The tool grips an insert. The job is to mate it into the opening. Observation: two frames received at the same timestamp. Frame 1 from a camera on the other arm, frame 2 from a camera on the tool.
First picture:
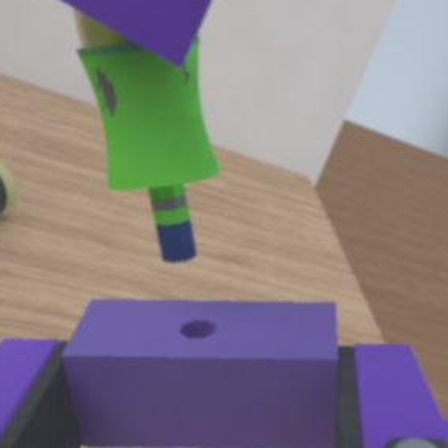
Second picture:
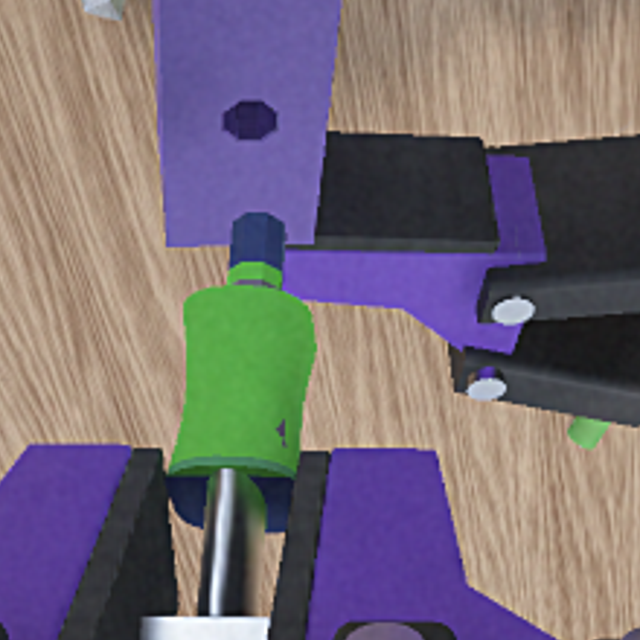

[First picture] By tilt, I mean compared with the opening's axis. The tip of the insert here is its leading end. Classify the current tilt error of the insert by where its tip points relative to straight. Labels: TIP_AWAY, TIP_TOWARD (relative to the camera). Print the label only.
TIP_TOWARD
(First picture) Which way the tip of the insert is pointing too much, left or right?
It points too much to the right.
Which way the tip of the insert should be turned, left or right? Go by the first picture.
It should be turned to the left.
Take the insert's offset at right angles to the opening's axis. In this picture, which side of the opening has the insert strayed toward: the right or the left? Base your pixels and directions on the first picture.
It has strayed toward the left.
